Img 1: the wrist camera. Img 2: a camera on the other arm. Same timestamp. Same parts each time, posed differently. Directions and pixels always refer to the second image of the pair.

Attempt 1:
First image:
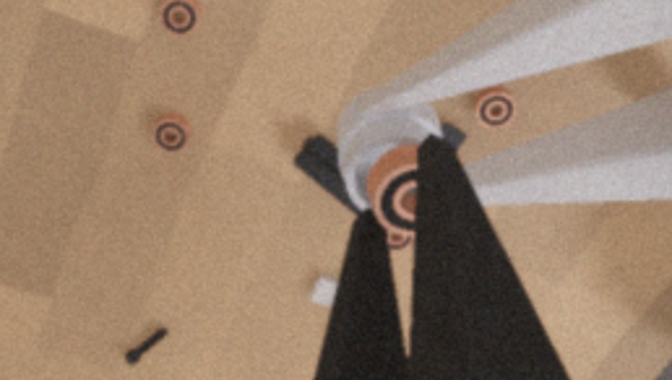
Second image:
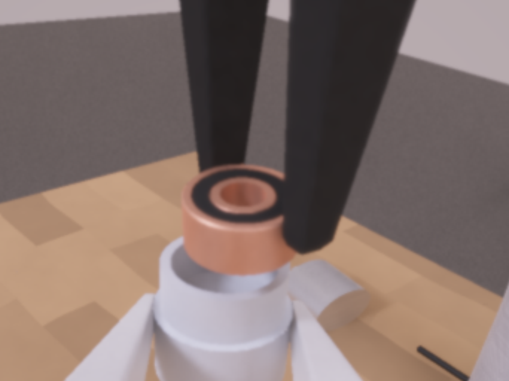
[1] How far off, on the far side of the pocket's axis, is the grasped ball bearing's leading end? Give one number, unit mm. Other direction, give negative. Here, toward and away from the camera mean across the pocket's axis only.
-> -3.6
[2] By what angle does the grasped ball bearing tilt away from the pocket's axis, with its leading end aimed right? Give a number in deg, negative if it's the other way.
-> +1
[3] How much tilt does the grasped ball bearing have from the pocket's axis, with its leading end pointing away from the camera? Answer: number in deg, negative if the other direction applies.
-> +6
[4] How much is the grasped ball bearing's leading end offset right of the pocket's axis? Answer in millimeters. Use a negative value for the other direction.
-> +2.6
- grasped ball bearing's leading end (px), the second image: (241, 238)
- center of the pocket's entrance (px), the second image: (225, 261)

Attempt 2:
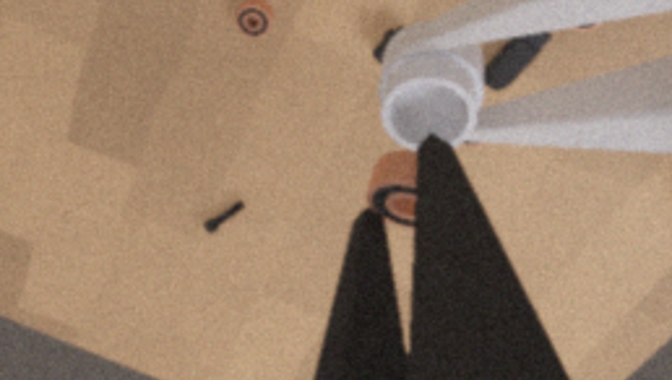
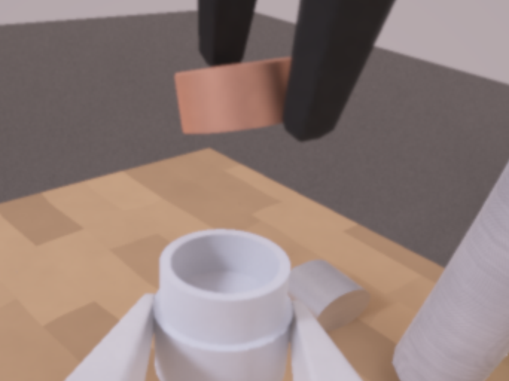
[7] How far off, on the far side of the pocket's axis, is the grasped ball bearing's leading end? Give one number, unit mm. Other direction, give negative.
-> +1.3
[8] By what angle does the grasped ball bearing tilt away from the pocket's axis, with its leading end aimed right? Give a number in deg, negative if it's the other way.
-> +10
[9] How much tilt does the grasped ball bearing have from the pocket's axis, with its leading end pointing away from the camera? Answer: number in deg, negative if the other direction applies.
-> -14
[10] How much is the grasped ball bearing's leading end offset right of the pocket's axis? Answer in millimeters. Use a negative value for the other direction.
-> +2.0
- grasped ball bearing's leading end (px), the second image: (244, 123)
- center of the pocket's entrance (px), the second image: (225, 261)

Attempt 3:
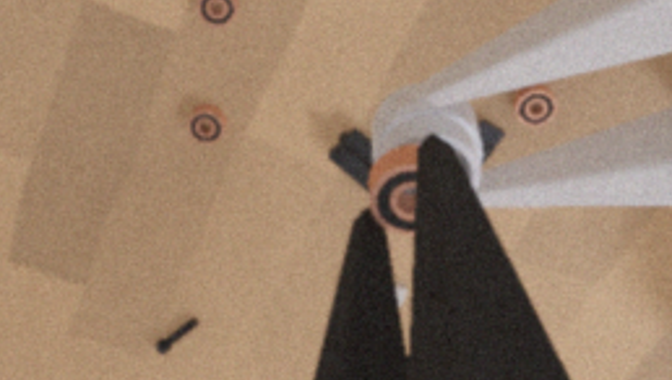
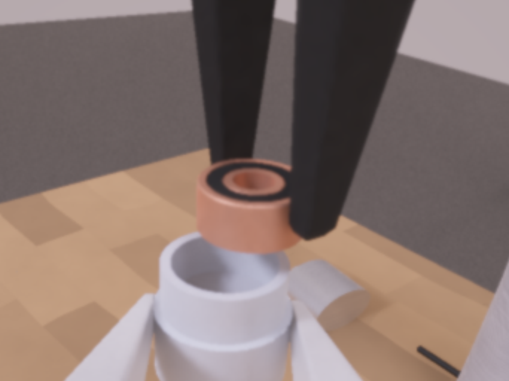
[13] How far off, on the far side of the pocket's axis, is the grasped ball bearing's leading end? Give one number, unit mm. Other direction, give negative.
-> +3.5
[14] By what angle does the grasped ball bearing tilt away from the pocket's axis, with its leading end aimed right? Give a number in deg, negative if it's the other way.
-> 0
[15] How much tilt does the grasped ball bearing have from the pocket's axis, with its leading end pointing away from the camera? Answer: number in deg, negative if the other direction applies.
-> 0
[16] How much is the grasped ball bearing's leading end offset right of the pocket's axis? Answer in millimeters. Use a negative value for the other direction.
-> +4.2
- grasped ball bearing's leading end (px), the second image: (250, 225)
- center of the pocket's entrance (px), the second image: (225, 261)
